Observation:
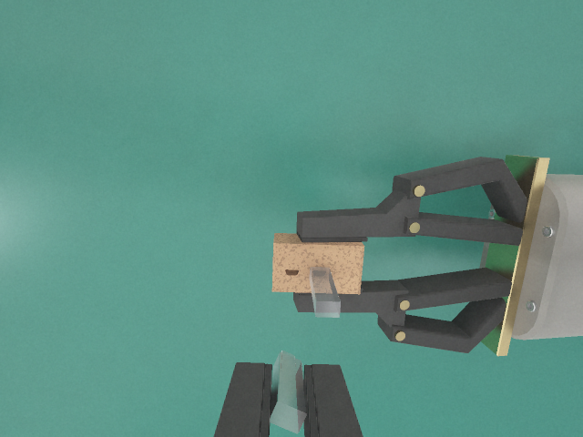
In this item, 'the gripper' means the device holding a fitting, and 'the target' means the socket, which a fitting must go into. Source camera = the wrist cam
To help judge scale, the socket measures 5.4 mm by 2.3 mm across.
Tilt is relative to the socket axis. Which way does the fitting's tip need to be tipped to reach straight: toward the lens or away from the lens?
Toward the lens, by 12°.

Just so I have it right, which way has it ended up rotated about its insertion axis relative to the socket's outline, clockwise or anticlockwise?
Clockwise

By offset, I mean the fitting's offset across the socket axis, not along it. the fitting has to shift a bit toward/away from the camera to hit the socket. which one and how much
toward, 20 mm

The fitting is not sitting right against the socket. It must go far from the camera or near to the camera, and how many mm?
Near to the camera, by 20 mm.

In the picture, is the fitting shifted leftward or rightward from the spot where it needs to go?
It's shifted leftward.

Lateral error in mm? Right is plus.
-2 mm

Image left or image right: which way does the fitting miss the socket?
Image left
